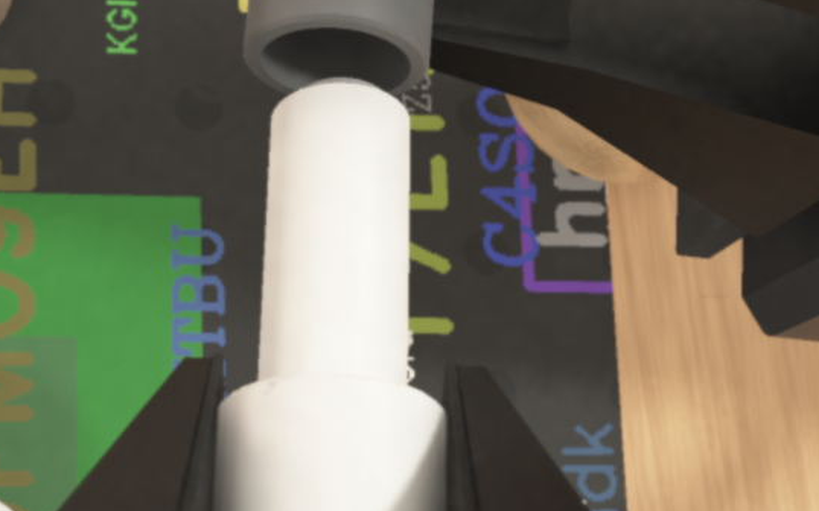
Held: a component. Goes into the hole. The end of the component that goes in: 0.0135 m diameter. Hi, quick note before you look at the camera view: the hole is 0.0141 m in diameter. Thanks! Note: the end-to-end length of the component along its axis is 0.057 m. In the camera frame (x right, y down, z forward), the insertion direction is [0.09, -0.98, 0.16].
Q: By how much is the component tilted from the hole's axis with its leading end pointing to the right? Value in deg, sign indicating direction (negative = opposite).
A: -2.6
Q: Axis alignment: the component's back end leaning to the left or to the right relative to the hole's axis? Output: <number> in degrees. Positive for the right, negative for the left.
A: 2.6
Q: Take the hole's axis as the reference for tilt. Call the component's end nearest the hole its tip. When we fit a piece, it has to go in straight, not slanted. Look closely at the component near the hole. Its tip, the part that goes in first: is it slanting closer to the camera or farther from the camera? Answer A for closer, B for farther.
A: B
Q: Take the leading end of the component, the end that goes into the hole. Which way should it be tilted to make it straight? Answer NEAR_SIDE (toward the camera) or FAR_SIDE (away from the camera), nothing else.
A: NEAR_SIDE
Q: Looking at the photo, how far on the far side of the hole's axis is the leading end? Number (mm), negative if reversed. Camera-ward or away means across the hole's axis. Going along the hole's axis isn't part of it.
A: 6
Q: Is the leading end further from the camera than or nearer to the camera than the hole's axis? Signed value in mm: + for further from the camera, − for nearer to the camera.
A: 6
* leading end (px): (340, 106)
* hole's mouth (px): (335, 65)
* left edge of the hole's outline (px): (260, 59)
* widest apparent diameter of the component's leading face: 96 px
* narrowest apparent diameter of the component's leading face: 55 px
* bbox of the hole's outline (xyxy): [260, 27, 410, 98]
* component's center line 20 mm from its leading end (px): (335, 291)
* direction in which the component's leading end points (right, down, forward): [0.04, -0.95, 0.32]
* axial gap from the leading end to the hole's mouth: 2 mm
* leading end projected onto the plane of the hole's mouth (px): (342, 91)
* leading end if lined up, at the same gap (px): (334, 80)
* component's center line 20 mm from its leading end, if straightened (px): (324, 303)
